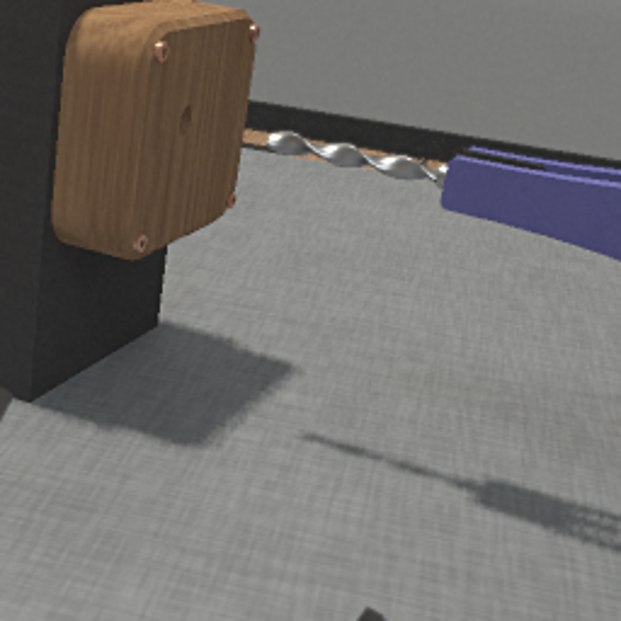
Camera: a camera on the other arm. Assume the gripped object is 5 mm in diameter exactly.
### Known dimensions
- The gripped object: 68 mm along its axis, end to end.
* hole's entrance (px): (186, 121)
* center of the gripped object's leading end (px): (271, 139)
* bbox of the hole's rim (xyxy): [180, 107, 193, 135]
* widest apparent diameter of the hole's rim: 29 px
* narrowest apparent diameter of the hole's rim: 11 px
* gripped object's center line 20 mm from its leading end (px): (358, 158)
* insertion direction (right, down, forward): [-0.88, -0.28, 0.38]
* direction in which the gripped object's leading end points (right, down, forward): [-0.88, -0.28, 0.38]
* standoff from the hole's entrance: 20.5 mm
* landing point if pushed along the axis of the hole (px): (186, 121)
